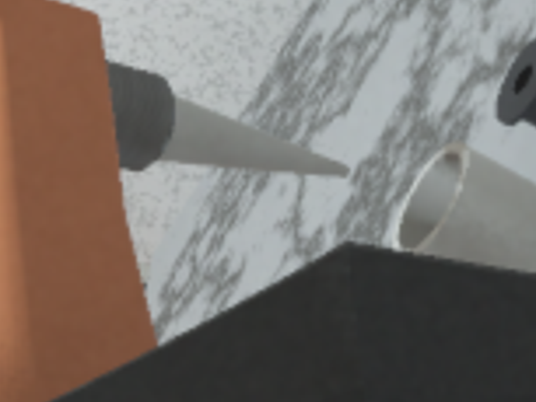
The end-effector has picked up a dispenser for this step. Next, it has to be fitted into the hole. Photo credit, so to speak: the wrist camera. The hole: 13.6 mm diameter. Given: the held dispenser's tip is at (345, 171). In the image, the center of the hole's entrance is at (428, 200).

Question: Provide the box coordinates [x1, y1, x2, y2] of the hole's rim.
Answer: [398, 151, 460, 250]

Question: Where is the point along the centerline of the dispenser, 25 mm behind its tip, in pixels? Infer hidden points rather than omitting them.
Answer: (169, 128)

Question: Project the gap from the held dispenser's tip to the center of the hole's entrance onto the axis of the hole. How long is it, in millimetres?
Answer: 11.9 mm

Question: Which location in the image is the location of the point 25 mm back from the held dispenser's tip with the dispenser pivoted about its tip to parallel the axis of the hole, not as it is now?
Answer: (165, 74)

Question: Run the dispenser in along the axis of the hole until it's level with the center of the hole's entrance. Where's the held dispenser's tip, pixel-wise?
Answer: (426, 214)

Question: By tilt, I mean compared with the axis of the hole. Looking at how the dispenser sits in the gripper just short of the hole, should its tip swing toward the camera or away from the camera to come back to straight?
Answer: Its tip should swing 23° toward the camera.

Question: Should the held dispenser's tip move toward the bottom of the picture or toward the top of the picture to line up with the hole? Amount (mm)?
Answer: up, 1.6 mm

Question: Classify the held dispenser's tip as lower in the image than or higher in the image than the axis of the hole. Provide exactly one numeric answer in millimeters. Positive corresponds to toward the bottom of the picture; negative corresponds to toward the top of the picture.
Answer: 1.6

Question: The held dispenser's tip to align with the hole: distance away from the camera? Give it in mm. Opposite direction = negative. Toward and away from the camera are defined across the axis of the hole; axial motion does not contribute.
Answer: 1.4

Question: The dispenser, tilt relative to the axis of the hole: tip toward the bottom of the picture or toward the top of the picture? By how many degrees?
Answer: up, 11°

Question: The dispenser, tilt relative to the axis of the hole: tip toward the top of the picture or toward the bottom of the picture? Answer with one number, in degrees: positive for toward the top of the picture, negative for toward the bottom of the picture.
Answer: 11

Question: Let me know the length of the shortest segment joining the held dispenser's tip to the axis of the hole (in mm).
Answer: 2.1 mm
